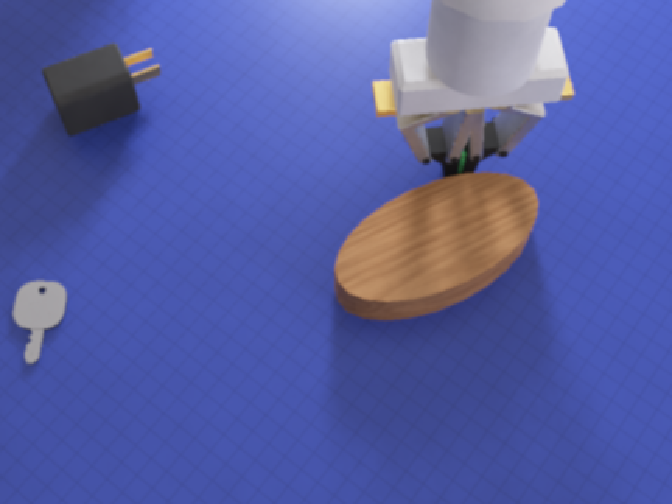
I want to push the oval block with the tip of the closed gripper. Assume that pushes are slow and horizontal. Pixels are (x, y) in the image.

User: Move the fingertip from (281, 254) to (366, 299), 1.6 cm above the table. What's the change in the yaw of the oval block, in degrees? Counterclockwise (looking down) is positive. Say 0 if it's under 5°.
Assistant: 24

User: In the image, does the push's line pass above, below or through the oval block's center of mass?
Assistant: Below it

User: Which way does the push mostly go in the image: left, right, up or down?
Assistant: right
